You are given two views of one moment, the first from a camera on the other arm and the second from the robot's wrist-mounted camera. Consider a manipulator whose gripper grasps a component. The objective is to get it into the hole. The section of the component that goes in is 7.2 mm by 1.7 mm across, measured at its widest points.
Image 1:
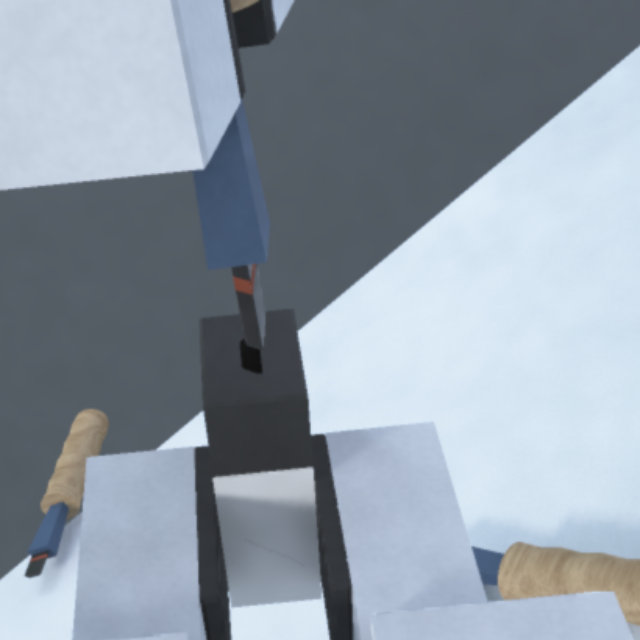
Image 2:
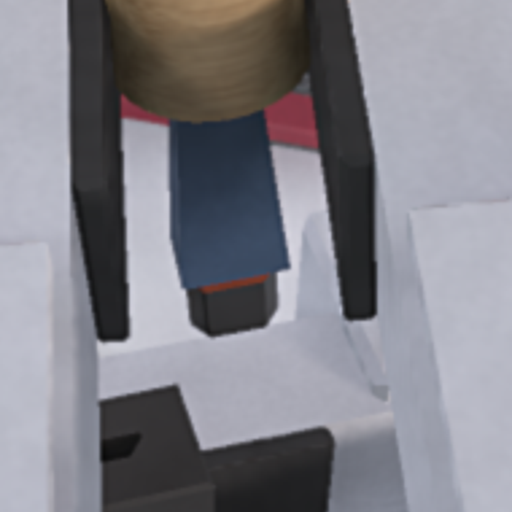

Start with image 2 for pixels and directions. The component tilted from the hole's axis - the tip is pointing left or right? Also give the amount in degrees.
Right, 4.9°
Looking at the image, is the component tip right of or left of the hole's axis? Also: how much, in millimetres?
Right, 11.0 mm
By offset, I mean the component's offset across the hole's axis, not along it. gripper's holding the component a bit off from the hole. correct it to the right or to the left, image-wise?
to the left
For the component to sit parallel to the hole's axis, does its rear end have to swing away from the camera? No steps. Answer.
Yes
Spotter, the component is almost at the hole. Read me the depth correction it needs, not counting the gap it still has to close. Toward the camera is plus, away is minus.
+3.8 mm
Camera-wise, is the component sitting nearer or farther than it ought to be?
farther
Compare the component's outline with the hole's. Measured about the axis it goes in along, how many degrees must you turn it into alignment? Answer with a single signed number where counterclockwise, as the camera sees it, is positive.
+5.5 degrees
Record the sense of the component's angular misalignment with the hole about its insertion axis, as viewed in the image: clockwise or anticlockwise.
clockwise
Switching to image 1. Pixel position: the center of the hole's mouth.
[250, 353]
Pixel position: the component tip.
[256, 332]
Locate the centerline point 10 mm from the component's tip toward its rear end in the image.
[237, 235]
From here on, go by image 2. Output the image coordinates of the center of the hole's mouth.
[97, 452]
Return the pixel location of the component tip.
[236, 324]
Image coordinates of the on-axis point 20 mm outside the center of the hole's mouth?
[93, 277]
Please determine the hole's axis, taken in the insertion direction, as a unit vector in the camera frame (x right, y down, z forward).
[0.00, 0.83, 0.56]
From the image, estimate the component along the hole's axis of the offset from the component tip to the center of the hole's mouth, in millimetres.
10.8 mm
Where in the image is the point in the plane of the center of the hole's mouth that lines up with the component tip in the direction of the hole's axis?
[233, 415]
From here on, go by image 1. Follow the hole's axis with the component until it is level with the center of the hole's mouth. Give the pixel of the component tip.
[264, 420]
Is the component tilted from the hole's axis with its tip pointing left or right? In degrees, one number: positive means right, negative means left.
+4.3
